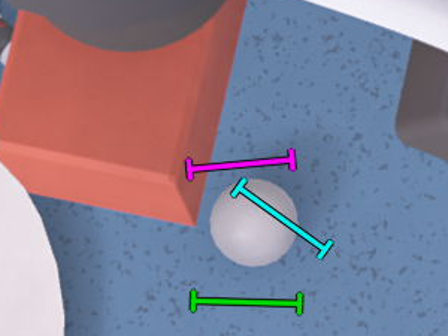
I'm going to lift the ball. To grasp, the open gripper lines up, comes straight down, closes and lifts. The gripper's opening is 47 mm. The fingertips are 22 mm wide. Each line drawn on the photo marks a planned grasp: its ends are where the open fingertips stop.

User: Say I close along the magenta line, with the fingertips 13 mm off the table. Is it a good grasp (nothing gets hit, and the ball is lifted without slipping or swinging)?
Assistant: No
